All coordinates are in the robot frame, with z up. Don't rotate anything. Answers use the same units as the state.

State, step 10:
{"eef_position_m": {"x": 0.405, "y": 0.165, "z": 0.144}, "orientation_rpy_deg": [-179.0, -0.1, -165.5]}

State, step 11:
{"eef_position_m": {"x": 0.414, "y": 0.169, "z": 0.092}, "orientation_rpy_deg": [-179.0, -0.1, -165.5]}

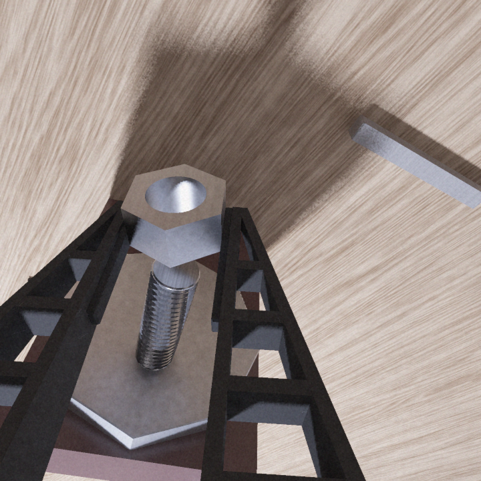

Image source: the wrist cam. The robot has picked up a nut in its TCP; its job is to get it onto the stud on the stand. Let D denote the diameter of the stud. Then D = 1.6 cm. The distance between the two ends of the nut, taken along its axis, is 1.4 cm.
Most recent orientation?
[-179.0, -0.1, -165.5]
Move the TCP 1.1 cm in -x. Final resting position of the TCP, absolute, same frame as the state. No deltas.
{"x": 0.403, "y": 0.169, "z": 0.092}
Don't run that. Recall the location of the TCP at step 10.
{"x": 0.405, "y": 0.165, "z": 0.144}
